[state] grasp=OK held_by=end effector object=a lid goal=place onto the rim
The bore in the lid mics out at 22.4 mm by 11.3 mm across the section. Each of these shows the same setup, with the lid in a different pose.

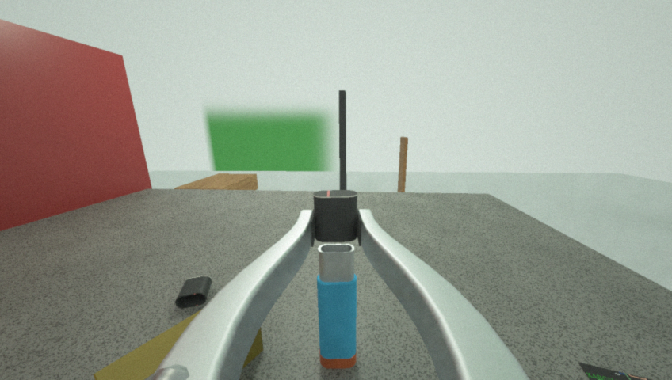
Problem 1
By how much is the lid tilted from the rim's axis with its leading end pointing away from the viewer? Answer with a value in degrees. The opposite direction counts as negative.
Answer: 0

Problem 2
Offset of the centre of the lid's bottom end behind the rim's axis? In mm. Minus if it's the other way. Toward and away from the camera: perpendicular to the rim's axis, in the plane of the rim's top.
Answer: 0.0

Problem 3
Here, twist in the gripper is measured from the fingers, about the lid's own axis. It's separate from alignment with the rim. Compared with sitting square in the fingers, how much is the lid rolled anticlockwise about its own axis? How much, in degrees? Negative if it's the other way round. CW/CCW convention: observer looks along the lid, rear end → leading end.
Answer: 0

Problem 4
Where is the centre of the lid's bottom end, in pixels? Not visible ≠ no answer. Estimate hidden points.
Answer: (336, 237)

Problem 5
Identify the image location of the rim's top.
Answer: (336, 248)

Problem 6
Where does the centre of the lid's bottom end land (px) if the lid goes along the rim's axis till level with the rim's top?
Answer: (336, 248)

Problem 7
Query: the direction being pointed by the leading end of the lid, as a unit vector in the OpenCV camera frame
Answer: [0.02, 0.97, 0.26]

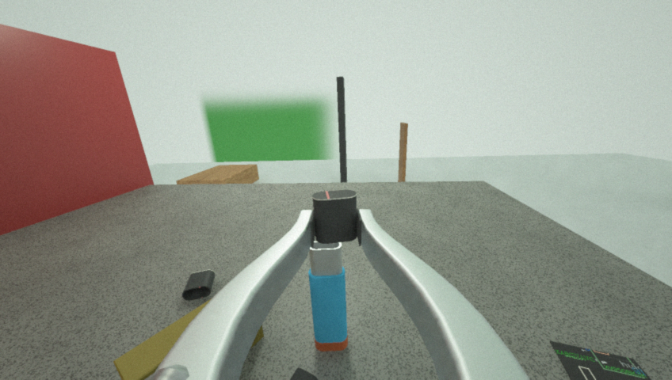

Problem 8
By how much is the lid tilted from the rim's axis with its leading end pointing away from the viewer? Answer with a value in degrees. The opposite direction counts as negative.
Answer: 0

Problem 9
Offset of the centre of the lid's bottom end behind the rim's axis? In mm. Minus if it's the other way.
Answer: -11.3

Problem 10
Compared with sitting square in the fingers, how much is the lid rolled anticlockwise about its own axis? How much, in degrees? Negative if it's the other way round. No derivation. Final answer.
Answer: 7

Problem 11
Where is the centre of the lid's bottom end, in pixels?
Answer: (336, 237)

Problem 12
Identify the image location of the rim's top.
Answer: (324, 245)

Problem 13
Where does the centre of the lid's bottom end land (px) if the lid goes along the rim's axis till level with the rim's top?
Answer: (337, 254)

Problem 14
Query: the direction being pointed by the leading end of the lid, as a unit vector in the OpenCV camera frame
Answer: [0.04, 0.95, 0.31]

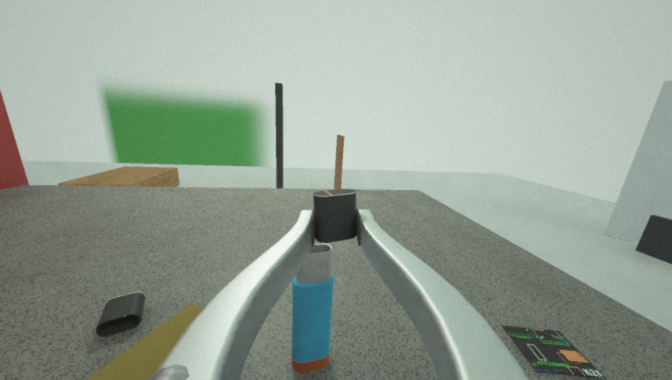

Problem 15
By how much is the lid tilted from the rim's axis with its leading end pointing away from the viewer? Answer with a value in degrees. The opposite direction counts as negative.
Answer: -4

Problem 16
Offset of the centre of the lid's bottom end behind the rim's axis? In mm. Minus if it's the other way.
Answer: 3.1

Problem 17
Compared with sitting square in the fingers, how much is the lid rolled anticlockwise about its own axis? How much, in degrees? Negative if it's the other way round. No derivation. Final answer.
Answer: 18

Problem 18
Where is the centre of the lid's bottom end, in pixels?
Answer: (336, 236)

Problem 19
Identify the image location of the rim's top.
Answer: (314, 248)

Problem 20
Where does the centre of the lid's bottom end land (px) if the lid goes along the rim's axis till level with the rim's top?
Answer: (335, 246)

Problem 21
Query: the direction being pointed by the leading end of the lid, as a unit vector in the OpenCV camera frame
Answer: [0.03, 0.98, 0.19]

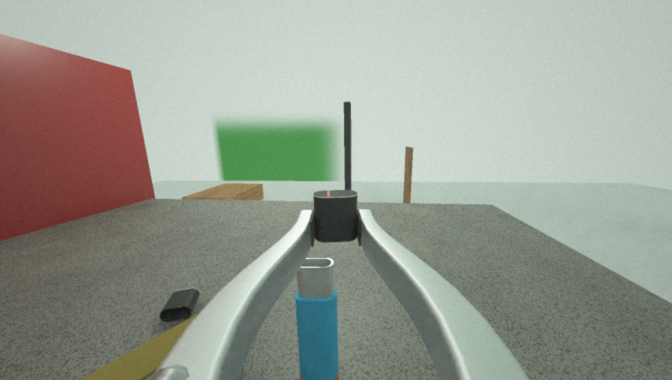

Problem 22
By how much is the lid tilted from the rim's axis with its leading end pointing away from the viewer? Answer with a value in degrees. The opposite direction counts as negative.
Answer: 2

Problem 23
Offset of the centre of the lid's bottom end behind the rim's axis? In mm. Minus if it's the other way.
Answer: 5.6

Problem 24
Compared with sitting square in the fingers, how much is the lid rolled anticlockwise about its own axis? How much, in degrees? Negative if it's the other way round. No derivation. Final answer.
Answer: 2

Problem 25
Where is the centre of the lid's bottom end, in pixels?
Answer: (336, 237)

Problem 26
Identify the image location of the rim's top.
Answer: (314, 262)

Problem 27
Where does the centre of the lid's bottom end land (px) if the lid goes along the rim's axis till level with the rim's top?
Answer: (336, 256)

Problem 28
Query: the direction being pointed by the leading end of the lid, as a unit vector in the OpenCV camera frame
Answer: [0.02, 0.97, 0.26]

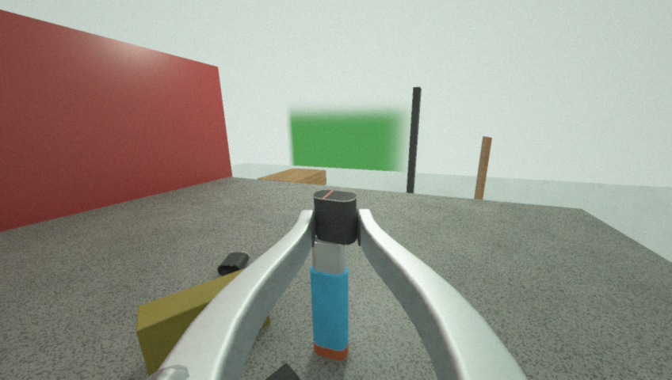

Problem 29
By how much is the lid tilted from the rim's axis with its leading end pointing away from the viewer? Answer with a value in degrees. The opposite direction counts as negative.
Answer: 5

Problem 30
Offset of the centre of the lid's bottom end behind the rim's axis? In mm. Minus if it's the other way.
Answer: -4.3

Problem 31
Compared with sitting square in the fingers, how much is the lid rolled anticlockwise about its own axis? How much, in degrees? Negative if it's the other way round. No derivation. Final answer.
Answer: -23

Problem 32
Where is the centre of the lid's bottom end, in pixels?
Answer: (336, 237)

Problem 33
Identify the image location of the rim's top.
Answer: (328, 240)

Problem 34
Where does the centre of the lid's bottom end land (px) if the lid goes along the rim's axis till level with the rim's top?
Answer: (336, 243)

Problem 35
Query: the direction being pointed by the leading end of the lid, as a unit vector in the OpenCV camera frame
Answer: [0.04, 0.94, 0.34]

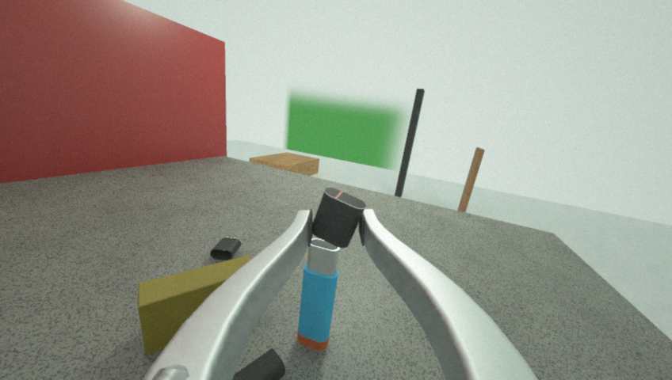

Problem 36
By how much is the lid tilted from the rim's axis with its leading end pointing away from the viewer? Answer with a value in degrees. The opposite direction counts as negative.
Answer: 4

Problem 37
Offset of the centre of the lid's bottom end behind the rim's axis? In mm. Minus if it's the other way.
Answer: -15.2

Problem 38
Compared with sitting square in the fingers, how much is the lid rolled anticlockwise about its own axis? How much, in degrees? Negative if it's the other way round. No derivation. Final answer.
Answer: -18

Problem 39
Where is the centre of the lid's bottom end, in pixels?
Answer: (329, 236)

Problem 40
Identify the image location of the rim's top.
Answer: (324, 244)

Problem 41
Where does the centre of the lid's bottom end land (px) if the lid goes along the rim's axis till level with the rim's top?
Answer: (326, 257)

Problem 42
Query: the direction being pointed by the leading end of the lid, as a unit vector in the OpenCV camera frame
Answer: [-0.33, 0.88, 0.35]

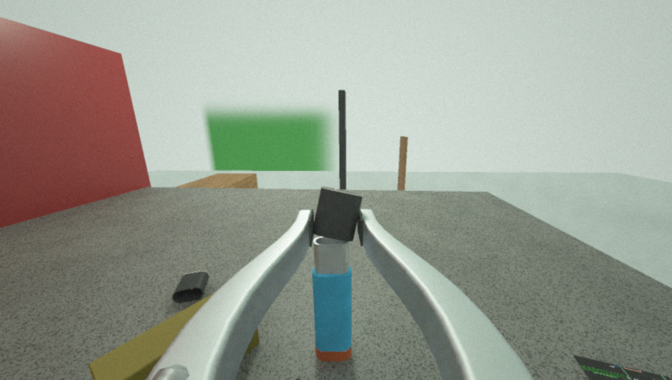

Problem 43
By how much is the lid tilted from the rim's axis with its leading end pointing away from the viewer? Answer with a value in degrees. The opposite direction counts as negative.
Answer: -12

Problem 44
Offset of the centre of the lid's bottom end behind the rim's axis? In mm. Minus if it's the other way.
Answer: -3.0

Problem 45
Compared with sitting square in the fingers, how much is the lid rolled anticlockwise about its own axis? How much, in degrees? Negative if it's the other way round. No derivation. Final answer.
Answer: 1

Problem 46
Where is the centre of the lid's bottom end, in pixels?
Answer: (332, 235)

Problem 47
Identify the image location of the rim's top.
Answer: (331, 240)

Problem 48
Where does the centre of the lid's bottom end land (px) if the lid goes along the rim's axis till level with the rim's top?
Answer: (332, 242)

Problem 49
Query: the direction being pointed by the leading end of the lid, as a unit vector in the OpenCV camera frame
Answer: [-0.21, 0.98, 0.05]

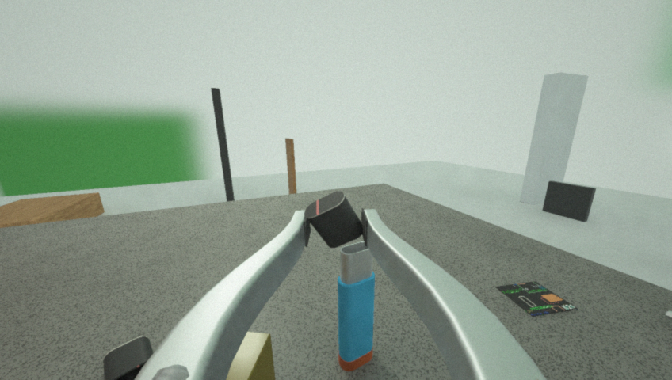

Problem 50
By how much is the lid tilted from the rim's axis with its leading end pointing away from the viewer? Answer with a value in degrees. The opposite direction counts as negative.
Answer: 21

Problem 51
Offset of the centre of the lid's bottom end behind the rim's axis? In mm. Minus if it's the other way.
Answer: 1.2

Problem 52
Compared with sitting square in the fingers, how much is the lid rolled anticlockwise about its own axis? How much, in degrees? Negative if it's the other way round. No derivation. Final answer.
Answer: 5

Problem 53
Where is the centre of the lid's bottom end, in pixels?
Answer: (345, 235)

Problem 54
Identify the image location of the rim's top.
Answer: (356, 247)

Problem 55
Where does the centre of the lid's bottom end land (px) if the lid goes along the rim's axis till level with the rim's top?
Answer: (345, 246)

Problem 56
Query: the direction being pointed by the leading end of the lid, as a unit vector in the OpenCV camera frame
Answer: [0.46, 0.74, 0.50]
